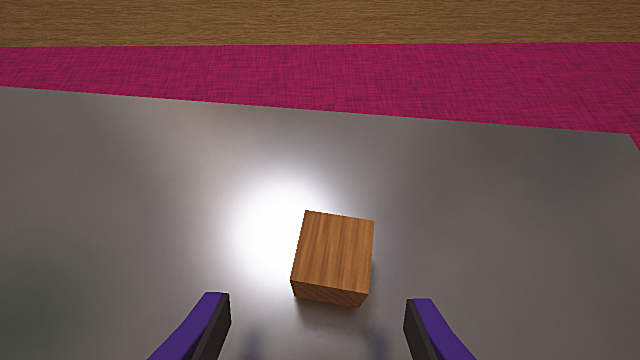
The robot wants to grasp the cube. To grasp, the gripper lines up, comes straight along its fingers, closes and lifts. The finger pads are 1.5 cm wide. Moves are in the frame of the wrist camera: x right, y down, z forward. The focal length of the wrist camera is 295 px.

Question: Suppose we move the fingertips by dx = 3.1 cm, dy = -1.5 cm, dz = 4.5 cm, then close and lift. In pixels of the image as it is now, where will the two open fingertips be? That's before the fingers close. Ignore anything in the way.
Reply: (310, 245) and (436, 249)

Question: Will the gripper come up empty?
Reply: Yes.

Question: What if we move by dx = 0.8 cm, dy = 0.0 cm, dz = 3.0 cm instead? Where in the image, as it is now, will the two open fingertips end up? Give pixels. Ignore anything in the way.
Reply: (264, 282) and (402, 286)

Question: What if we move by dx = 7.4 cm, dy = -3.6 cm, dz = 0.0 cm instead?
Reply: (415, 219) and (589, 225)

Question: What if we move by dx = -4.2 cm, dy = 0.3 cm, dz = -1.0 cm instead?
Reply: (110, 326) and (299, 332)
